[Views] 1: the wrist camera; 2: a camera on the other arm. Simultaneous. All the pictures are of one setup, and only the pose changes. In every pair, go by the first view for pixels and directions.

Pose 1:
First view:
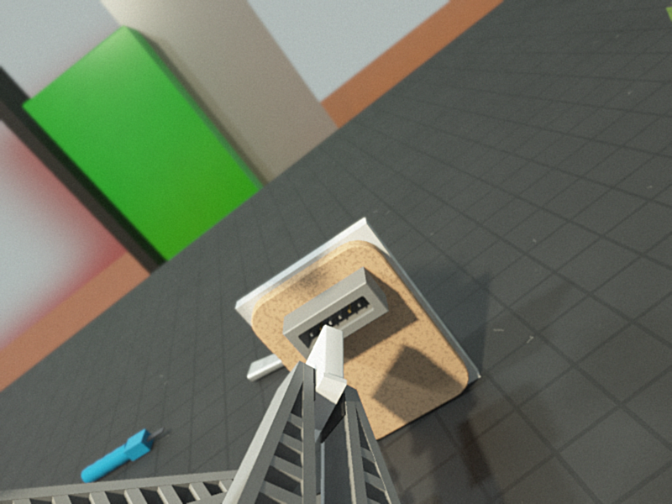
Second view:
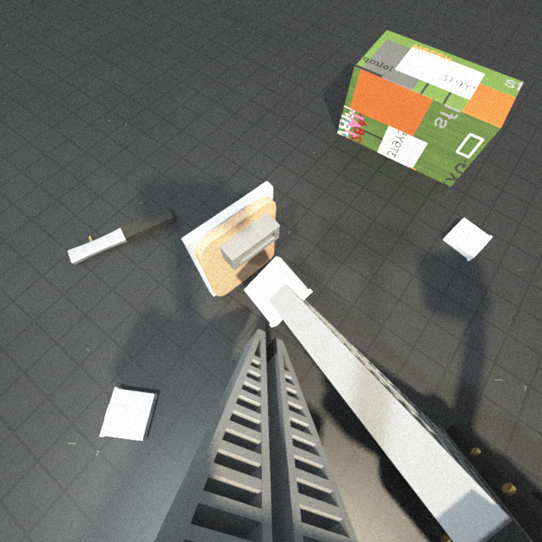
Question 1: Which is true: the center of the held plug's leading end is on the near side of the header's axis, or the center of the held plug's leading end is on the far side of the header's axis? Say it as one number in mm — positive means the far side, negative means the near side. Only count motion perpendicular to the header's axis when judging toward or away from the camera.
5.3

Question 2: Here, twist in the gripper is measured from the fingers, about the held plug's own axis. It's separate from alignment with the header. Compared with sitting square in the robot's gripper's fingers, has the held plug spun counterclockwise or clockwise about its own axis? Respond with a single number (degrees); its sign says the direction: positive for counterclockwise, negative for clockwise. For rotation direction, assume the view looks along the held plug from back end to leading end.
11

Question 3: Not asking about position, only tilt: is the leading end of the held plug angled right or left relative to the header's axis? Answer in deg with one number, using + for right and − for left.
2
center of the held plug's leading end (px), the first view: (318, 359)

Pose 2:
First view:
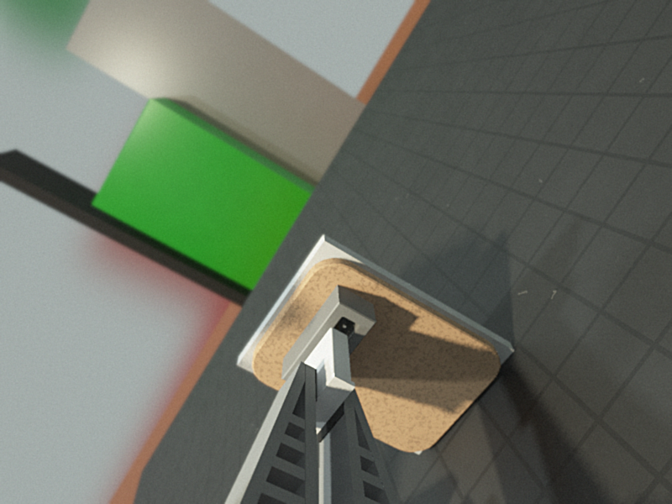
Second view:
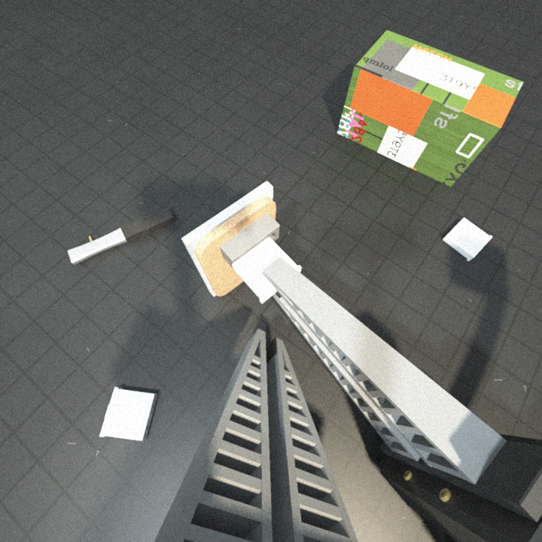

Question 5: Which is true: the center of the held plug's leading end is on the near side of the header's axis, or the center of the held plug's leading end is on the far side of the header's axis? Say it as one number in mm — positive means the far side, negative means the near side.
3.4

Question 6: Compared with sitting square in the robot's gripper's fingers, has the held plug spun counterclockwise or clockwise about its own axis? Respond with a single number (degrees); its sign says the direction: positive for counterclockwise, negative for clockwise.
0

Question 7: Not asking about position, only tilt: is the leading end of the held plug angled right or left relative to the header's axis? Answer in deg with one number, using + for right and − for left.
0
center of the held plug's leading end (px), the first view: (316, 361)

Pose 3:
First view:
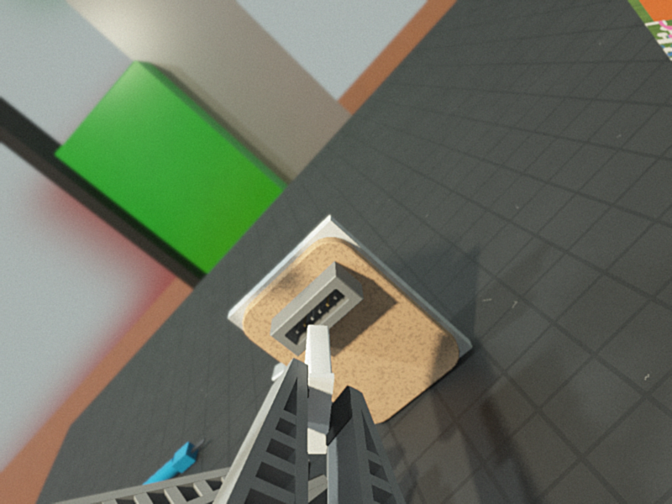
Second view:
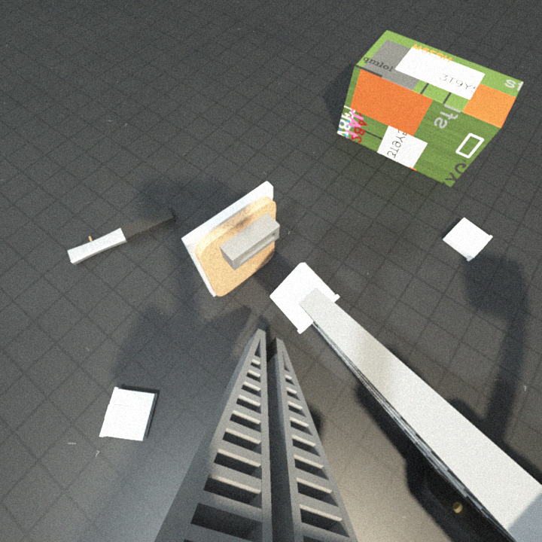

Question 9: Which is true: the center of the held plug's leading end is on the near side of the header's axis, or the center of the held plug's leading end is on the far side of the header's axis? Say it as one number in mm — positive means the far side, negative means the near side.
-0.2

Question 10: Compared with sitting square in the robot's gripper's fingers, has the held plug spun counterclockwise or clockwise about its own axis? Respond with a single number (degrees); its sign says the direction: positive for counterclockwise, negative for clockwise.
28

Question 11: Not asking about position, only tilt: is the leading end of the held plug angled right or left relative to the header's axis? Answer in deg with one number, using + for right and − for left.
-2
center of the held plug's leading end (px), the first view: (315, 359)

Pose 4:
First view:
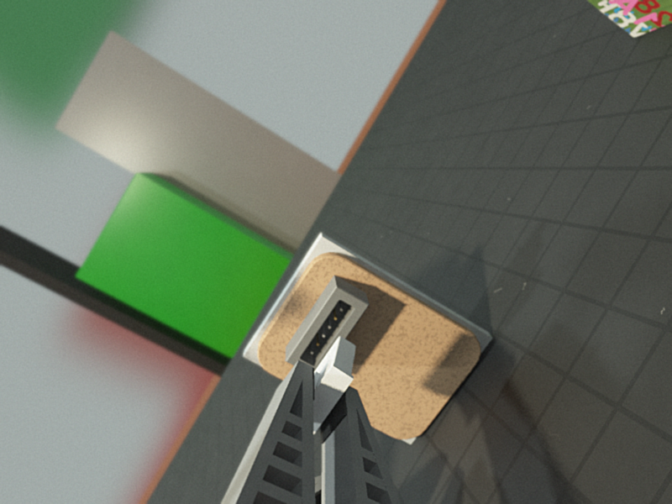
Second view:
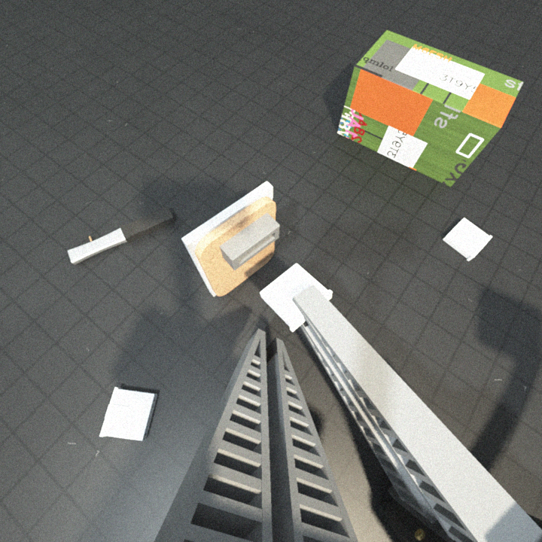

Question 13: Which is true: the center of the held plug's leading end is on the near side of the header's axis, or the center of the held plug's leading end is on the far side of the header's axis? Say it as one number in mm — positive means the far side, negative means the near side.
2.8

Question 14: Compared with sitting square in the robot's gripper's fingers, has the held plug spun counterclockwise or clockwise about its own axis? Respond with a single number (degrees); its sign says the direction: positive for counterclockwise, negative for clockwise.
0

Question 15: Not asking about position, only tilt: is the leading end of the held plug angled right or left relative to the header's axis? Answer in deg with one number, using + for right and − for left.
9
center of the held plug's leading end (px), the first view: (325, 372)
